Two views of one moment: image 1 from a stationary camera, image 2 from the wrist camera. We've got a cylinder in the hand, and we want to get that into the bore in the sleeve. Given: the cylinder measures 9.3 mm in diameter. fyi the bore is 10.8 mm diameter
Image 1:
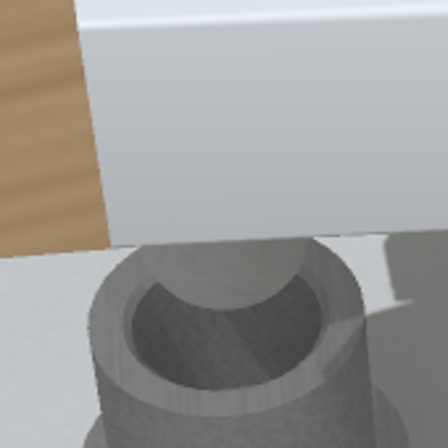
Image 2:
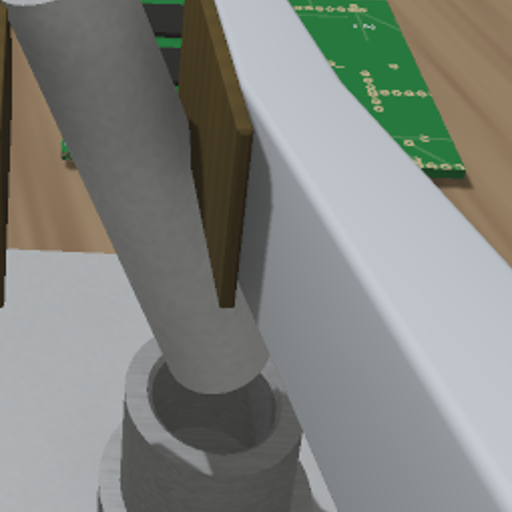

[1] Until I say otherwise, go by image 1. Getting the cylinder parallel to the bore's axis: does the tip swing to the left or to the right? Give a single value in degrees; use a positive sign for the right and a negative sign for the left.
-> 0
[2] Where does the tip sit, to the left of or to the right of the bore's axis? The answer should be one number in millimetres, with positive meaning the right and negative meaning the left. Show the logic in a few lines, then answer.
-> Tip at [224, 233], bore at [226, 316]
Gap along the axis ≈ 6.5 mm
Pushed straight in, it lands at [235, 317]
Its miss has a component of 8.8 px to the right
Scale that way ≈ 17.73 px/mm
Offset = 8.8 / 17.73 = 0.5 mm
Answer: 0.5
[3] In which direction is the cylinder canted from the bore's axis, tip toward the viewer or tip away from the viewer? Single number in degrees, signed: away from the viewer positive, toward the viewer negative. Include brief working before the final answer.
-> If it were straight, the cylinder would be seen about 47° from end-on
It's seen about 26° from end-on
Its back end leans 47 - 26 = 21° toward the viewer, so its tip points away from the viewer
Answer: 21
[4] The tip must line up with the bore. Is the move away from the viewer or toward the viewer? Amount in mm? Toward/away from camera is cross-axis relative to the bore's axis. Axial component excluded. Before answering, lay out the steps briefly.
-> Image 1: tip at [224, 233], bore at [226, 316]
Image 2: tip at [218, 345], bore at [213, 394]
Let g be the gap along the axis, d the offset away from image 1's camera, and s the offset to the right in image 1
s ≈ 0.5 mm
In image 1 it looks 4.6 mm out along the axis: 0.72 g + 0.7 d = 4.6
In image 2 it looks 0.0 mm across the axis (right is positive): 0.98 d + 0.21 s = 0.0
Solving: g = 6.5 mm, d = -0.1 mm
Answer: away, 0.1 mm
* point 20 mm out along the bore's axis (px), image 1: [192, 44]
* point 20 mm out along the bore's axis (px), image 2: [231, 218]
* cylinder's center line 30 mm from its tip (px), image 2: [100, 70]
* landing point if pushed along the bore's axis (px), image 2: [213, 399]
